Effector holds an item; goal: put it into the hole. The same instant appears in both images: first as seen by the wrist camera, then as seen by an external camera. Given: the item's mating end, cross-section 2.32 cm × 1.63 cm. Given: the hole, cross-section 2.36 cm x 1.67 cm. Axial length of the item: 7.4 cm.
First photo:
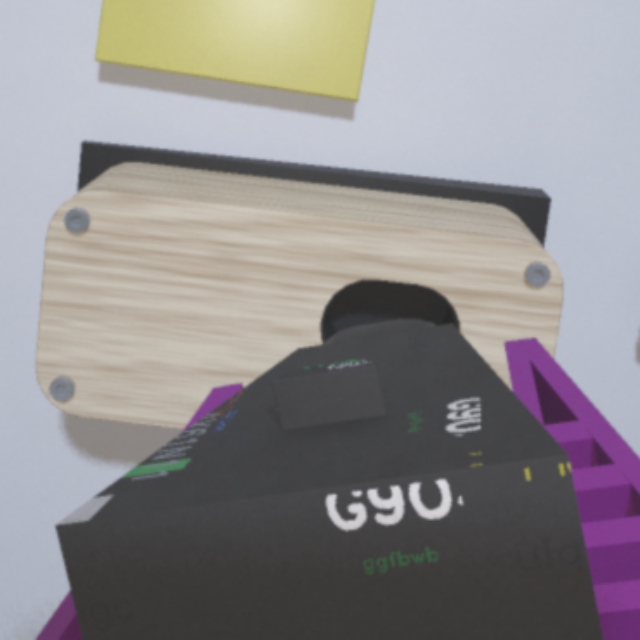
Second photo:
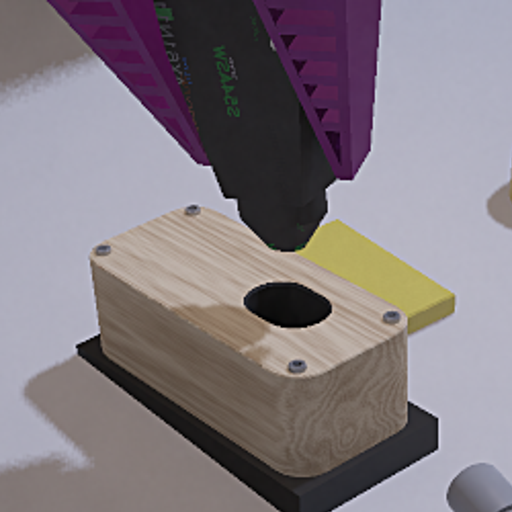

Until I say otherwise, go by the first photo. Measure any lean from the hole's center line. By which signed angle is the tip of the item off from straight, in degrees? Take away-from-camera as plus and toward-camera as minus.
+2°

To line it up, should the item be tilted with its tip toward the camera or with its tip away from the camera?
Tilt it 2° with its tip toward the camera.

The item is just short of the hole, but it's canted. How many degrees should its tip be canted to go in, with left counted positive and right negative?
+6°

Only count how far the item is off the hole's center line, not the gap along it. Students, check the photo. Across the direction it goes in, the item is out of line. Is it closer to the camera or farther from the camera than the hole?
Closer

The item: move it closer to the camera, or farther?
Farther

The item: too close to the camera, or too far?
Too close

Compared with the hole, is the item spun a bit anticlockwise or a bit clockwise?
anticlockwise
